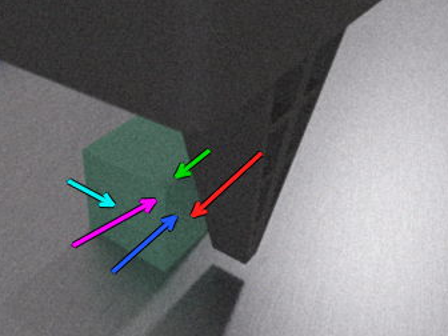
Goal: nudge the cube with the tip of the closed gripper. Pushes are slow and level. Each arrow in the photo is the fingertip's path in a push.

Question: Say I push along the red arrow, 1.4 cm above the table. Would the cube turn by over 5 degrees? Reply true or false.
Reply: true
